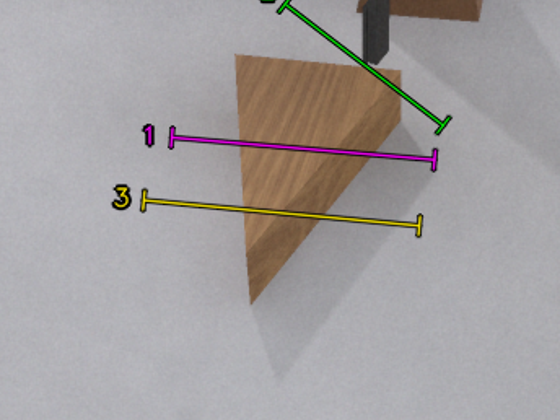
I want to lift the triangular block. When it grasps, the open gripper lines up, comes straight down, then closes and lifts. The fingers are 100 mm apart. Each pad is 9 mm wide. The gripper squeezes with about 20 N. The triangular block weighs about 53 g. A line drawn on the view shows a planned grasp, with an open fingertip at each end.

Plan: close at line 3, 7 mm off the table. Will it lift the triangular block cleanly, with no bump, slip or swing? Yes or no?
Yes
